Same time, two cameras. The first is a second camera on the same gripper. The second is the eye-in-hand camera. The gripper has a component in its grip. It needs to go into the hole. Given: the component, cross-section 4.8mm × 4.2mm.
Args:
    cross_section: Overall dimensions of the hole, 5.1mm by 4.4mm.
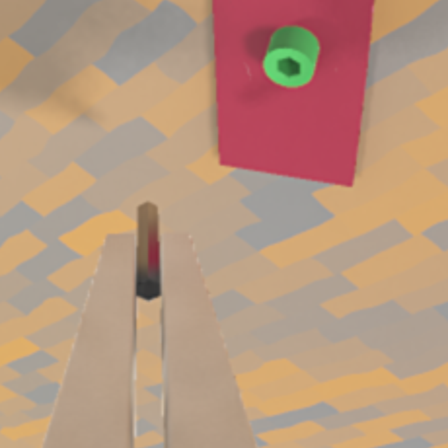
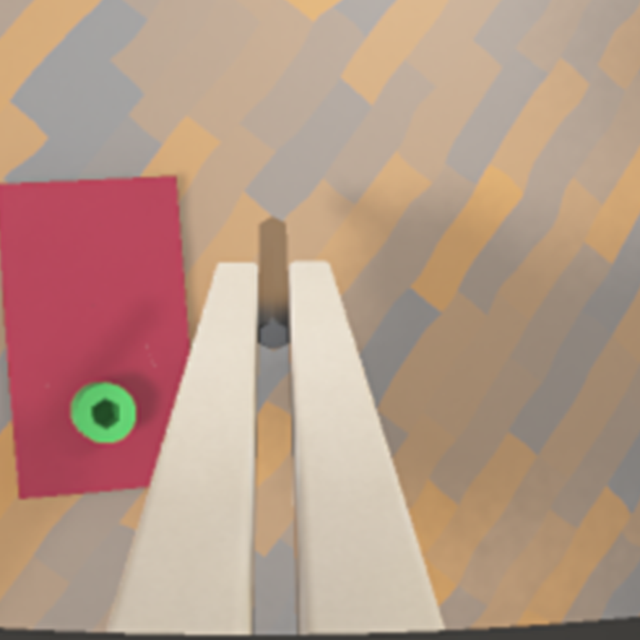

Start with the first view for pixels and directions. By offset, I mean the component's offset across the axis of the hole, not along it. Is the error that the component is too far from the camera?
Yes
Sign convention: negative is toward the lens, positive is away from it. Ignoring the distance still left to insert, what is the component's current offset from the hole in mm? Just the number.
32.5
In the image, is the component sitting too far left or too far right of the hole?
Left
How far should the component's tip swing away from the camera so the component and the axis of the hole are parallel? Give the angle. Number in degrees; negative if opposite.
-31
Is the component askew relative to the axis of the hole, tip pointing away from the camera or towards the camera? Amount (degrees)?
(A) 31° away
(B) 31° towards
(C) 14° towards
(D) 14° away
A
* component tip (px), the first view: (147, 211)
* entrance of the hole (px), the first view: (288, 67)
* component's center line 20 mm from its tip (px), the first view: (148, 255)
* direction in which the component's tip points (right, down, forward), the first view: [0.03, -0.31, 0.95]
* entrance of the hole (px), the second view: (106, 413)
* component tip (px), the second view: (272, 229)
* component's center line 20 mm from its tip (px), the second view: (273, 288)
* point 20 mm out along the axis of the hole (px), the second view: (129, 423)
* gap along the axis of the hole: 19.1 mm
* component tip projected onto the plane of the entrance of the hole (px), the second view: (238, 238)
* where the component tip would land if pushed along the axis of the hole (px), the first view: (173, 145)
